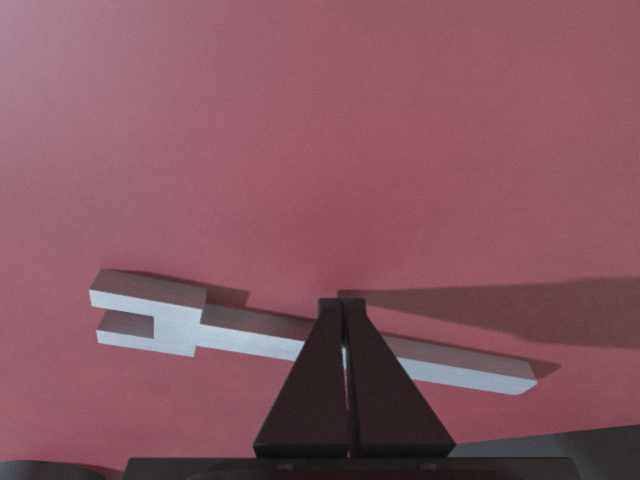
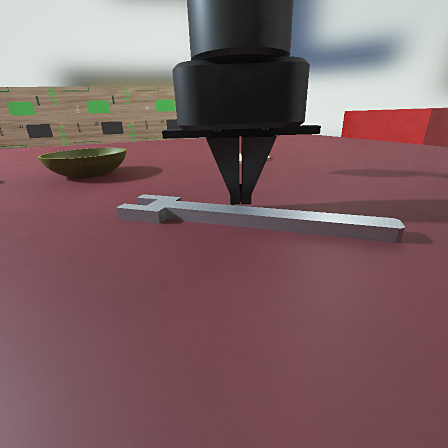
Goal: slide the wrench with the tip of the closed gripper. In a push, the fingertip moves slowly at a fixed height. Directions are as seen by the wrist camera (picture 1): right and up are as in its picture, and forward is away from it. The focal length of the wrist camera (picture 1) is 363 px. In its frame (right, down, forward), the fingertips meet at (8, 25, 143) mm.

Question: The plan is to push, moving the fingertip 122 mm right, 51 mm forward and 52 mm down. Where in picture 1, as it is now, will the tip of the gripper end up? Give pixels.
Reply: (564, 385)

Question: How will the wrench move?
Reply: It slides along with almost no turn.
